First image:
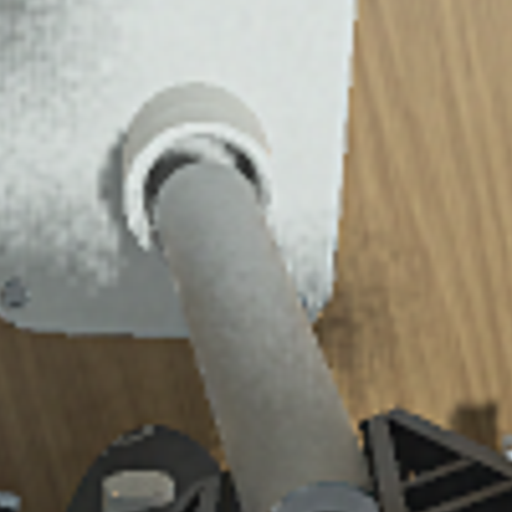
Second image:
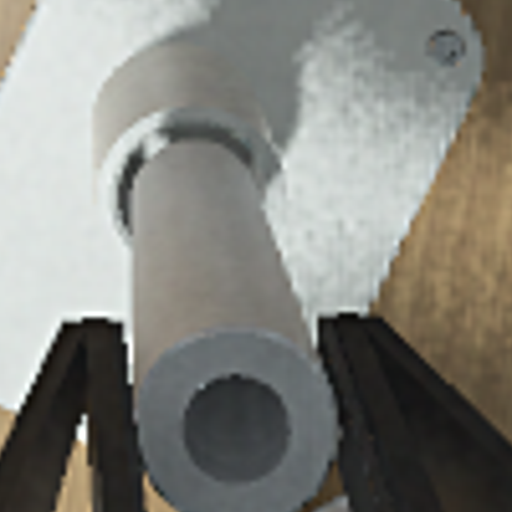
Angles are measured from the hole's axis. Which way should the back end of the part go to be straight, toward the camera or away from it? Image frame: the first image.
Toward the camera, by 9°.
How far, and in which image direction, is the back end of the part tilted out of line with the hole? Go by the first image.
4° to the right
